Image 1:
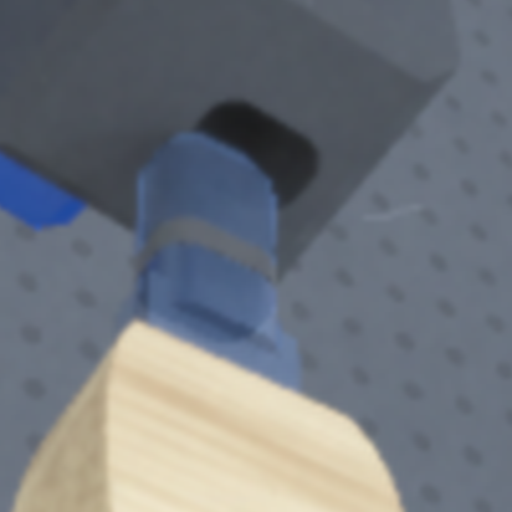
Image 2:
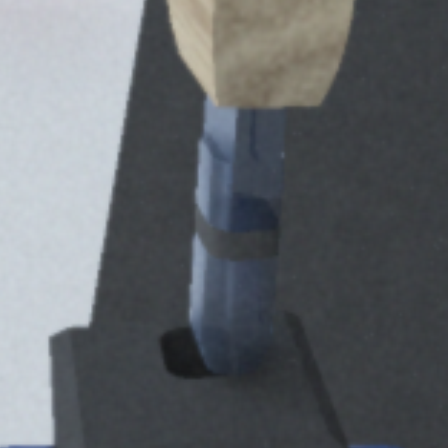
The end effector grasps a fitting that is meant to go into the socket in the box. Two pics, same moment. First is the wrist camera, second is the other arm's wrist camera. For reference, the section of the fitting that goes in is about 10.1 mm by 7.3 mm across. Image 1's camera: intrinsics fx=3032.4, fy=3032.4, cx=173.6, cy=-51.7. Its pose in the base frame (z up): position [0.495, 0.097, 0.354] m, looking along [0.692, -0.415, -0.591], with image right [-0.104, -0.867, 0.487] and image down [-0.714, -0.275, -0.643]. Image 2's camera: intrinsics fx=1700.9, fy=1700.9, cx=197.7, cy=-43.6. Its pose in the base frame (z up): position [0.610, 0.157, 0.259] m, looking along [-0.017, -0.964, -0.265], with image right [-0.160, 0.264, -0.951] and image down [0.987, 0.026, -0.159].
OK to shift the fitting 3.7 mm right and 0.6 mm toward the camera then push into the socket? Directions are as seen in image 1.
Not yet. Swing the fitting's rear end 6 deg toward the camera, pivoting on its tip. Twist it 4 deg clockwise, as seen from its rear end. Then make that move, and guide it straight in.
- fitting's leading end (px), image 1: [204, 166]
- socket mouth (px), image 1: [252, 155]
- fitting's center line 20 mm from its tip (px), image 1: [206, 327]
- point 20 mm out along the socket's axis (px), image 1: [257, 294]
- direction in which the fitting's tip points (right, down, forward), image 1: [0.00, -0.53, 0.85]
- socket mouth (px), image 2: [198, 351]
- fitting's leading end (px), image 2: [228, 358]
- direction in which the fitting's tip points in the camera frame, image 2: [-0.06, 0.97, 0.23]
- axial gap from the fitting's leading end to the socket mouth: 0.5 mm
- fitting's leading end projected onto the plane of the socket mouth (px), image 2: [228, 362]
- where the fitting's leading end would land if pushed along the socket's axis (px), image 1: [204, 163]
